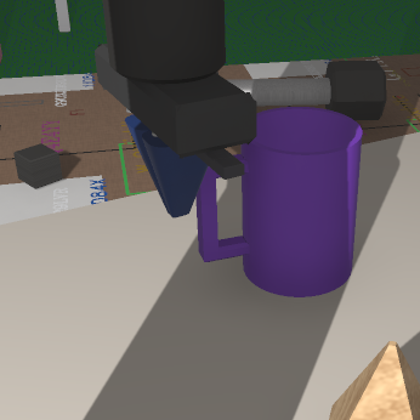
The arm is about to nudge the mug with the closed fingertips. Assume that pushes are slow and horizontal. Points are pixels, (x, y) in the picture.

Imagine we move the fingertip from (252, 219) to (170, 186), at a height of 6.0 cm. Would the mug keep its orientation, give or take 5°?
No
